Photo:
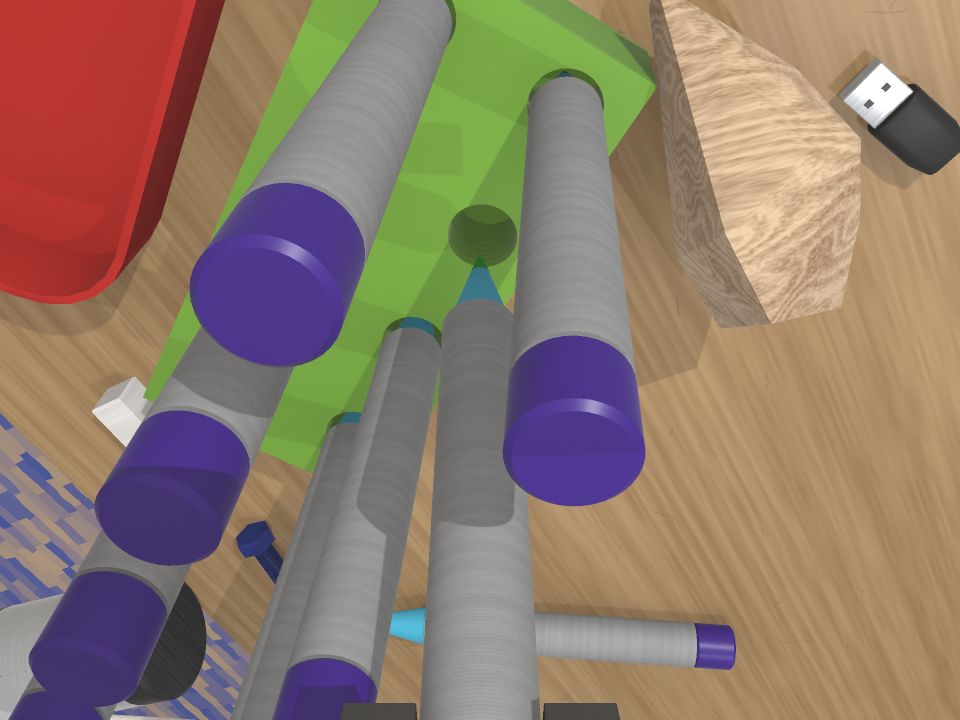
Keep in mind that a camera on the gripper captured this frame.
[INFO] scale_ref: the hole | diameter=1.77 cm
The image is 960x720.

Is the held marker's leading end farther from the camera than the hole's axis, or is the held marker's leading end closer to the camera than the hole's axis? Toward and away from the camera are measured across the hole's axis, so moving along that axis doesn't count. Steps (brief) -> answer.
Leading end at (479, 259), hole at (482, 236)
Gap along the axis ≈ 9.5 mm
Pushed straight in, it lands at (482, 242)
Its miss has a component of 5.7 px farther from the camera
Scale that way ≈ 3.53 px/mm
Offset = 5.7 / 3.53 = 1.6 mm
=> farther
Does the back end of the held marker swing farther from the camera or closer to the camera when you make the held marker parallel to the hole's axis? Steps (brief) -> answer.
If it were straight, the held marker would be seen about 29° from end-on
It's seen about 31° from end-on
Its back end leans 31 - 29 = 2° farther from the camera, so its leading end points closer to the camera
=> closer
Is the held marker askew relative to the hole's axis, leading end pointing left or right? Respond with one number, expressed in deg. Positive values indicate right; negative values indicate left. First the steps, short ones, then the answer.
Leading end at (479, 259)
50 mm back along its center line: (479, 389)
If it were straight, that would be at (461, 379)
The difference has a component of 19.4 px right
At about 5.0 px/mm, that's 19.4 / 5.0 = 3.9 mm
Its back end leans asin(3.9 / 50) = 4° that way, so its leading end points left
=> -4
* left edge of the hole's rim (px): (448, 231)
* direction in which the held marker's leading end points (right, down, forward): [0.00, -0.61, 0.79]
